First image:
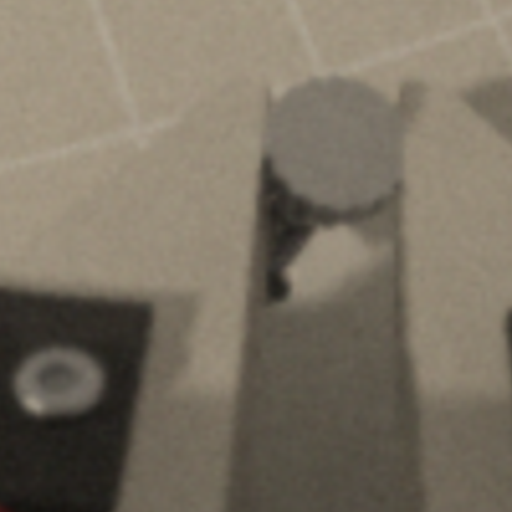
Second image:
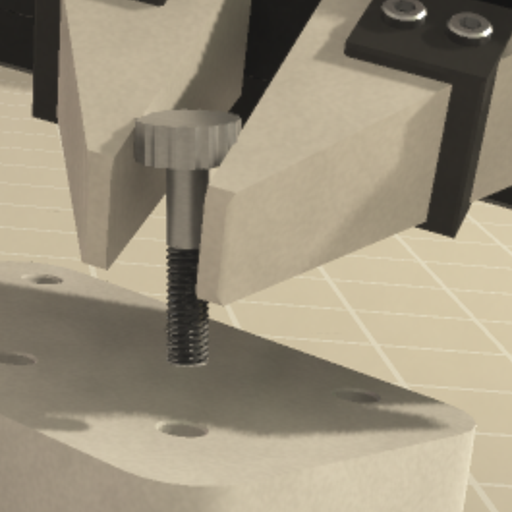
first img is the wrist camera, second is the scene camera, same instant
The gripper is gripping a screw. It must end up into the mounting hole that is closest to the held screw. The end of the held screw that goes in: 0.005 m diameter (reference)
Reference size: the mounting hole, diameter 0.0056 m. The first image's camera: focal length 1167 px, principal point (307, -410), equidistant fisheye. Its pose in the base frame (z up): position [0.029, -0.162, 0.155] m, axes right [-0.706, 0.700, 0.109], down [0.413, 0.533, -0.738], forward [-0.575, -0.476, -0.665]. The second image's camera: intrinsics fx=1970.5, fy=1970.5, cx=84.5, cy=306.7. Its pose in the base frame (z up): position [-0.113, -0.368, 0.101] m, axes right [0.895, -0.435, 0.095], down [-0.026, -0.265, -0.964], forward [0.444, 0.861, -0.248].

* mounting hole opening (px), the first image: (266, 280)
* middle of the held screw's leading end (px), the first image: (273, 249)
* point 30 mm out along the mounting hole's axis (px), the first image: (296, 195)
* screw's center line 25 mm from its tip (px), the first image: (329, 157)
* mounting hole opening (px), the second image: (182, 428)
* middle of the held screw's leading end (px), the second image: (187, 361)
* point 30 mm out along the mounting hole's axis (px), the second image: (210, 178)
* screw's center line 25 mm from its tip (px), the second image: (187, 149)
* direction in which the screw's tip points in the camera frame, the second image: [0.01, 0.97, 0.26]
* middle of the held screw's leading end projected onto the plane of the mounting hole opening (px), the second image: (179, 431)
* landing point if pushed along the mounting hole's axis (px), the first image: (266, 269)
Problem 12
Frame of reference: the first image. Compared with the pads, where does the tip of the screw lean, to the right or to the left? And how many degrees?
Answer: left, 12°
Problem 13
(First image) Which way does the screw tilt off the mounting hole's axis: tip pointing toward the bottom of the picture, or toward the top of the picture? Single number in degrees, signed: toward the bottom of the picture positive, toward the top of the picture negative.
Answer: 3
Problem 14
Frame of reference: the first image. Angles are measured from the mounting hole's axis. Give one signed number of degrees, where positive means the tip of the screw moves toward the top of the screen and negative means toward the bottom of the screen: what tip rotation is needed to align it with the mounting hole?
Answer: 3
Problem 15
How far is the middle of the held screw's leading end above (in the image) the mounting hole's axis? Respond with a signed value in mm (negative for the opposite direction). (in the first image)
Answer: 1.2
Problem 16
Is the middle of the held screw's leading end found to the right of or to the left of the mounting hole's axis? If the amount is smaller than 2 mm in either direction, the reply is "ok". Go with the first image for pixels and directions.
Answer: ok
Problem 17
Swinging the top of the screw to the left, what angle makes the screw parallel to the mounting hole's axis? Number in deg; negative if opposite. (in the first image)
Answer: 6
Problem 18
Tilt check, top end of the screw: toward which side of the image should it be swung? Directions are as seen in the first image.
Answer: Left
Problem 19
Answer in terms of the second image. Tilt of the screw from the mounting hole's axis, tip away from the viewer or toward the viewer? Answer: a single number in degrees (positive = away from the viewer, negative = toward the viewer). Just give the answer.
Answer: 1
